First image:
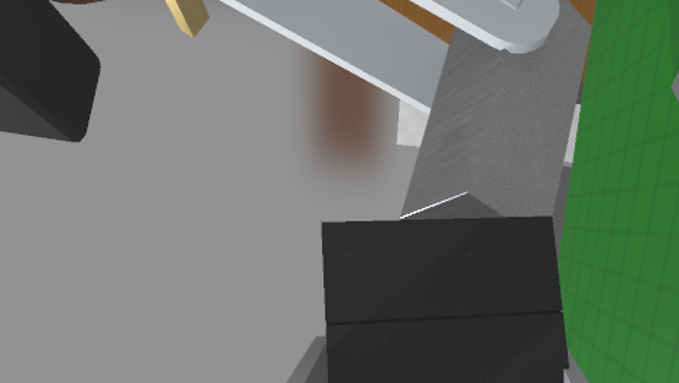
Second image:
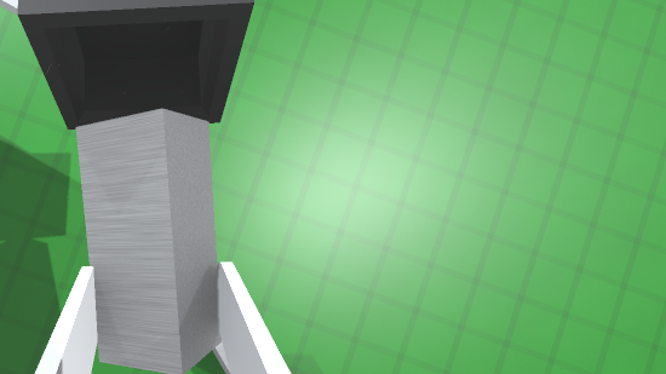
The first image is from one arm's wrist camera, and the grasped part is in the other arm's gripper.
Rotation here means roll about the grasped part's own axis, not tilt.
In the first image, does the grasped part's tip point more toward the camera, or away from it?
Toward
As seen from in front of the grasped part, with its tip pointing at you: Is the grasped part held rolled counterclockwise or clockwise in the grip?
Clockwise
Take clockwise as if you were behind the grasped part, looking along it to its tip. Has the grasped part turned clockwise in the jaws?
No
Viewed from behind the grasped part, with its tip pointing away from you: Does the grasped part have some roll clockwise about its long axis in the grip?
No
